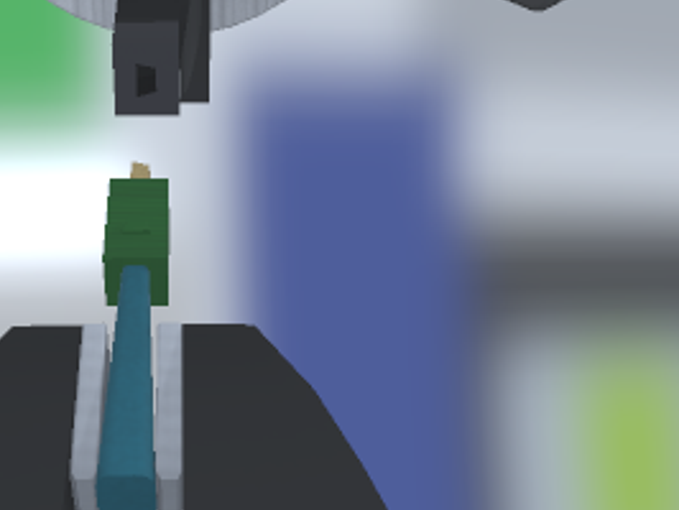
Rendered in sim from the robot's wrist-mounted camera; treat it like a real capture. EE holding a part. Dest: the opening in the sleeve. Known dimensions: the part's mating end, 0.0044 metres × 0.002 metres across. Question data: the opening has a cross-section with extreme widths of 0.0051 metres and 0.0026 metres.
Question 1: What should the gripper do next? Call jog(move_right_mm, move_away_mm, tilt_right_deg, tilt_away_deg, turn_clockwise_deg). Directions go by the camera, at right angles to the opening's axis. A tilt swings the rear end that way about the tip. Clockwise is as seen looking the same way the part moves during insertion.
jog(0.0, 0.0, 0, 0, 0)
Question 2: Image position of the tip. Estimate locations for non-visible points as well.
(141, 176)
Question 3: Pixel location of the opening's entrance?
(146, 80)
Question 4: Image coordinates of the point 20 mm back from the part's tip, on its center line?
(135, 295)
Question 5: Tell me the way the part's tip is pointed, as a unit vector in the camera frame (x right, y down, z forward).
[-0.02, -0.70, 0.71]
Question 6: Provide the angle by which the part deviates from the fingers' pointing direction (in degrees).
0.0
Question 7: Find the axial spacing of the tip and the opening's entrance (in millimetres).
21.5
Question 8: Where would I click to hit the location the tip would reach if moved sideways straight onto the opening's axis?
(141, 176)
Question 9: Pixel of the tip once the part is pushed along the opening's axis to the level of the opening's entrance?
(146, 80)
